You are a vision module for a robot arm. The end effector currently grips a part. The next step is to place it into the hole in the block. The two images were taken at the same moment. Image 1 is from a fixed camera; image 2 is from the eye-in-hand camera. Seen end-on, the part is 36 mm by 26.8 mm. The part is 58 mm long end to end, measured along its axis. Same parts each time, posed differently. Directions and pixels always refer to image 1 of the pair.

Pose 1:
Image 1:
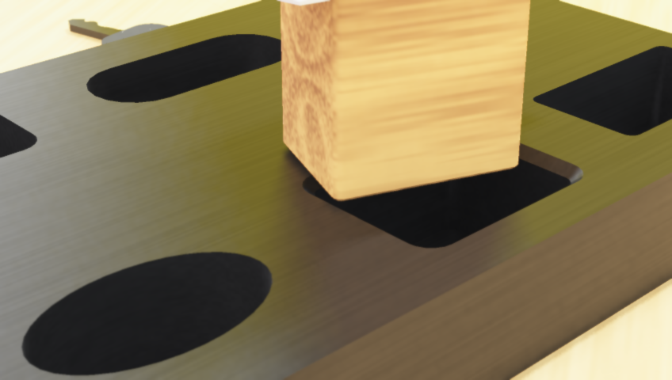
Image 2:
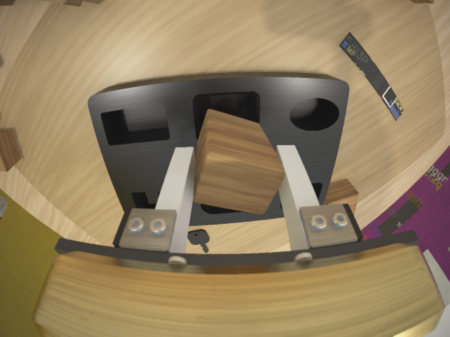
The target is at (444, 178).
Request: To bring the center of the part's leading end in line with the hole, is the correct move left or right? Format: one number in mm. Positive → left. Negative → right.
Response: -8
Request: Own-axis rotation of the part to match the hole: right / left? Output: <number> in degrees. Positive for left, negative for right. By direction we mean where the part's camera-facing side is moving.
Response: -20
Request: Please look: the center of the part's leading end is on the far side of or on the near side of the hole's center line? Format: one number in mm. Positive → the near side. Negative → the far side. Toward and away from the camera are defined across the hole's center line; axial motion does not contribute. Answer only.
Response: -8
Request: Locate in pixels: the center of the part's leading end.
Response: (398, 155)

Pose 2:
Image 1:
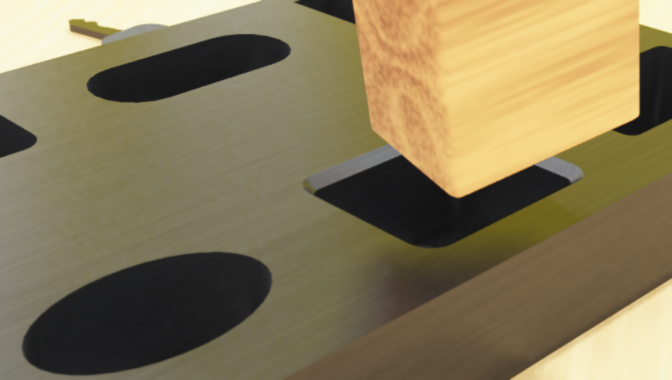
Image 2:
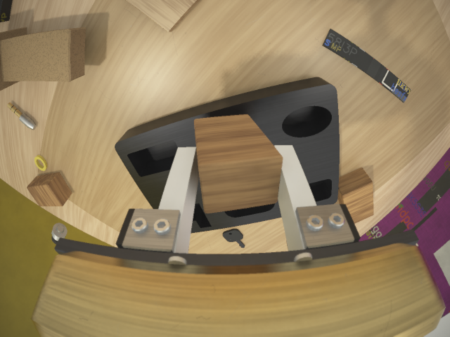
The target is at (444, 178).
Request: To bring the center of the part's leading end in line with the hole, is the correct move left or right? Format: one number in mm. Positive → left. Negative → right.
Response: 9
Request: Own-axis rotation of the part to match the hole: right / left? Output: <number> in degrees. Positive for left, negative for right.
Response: -15
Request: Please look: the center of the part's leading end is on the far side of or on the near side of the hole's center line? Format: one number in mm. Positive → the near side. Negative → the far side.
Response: 9
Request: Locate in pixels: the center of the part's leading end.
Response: (502, 123)

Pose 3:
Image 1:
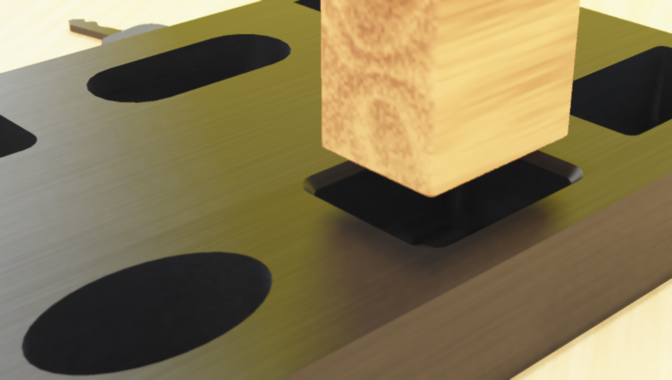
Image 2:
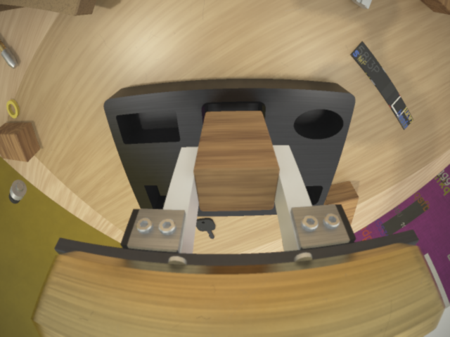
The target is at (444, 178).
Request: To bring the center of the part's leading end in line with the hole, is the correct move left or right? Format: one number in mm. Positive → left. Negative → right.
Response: 0
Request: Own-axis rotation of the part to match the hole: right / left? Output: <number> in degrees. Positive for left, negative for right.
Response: 0
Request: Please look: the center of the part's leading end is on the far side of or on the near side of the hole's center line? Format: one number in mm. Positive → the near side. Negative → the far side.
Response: 0
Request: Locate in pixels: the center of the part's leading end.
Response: (445, 142)

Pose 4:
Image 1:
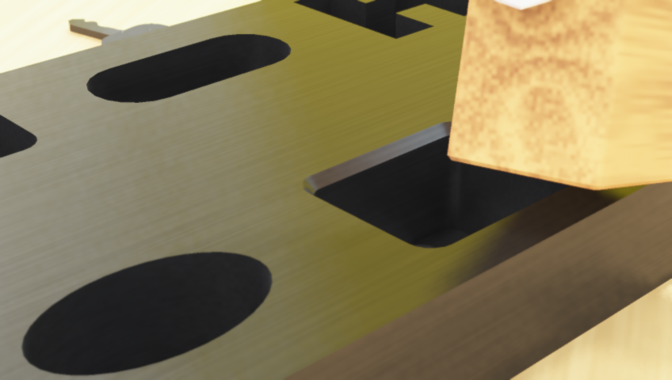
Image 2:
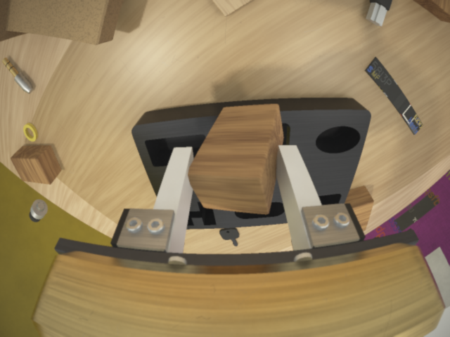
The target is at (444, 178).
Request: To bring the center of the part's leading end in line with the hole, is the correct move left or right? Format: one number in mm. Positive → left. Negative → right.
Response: 21
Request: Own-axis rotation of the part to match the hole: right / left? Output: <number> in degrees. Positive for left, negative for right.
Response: 9
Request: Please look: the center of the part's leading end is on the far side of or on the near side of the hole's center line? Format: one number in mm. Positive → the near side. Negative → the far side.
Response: 10
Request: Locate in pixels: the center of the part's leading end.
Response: (569, 170)
